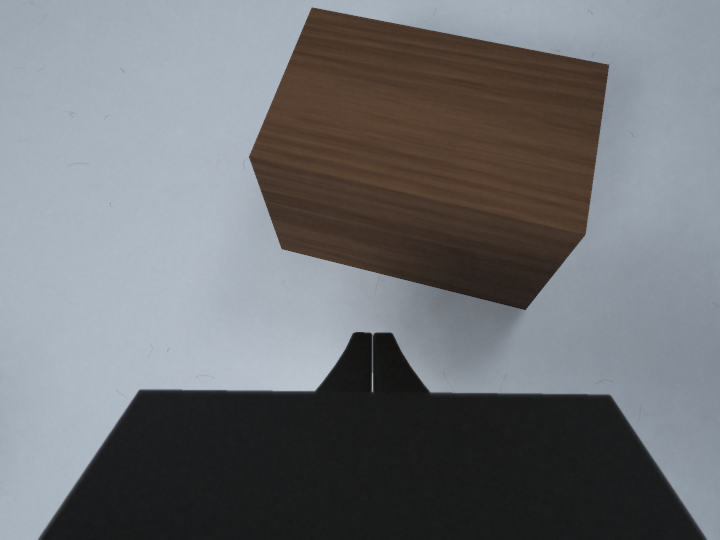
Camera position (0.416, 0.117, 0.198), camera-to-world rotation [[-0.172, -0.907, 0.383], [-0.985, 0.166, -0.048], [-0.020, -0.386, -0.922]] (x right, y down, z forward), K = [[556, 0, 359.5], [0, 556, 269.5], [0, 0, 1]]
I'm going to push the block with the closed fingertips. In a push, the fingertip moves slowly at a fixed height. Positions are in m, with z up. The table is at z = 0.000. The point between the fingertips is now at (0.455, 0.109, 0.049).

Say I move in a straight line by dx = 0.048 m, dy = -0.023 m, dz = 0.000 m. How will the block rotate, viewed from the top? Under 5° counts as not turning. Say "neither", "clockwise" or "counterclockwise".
neither

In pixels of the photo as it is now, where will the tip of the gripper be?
(416, 181)

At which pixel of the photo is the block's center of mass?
(425, 168)

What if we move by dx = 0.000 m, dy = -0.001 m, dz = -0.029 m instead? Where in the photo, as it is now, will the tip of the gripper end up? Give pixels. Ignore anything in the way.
(375, 367)

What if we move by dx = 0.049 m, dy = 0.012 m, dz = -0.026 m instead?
(313, 236)
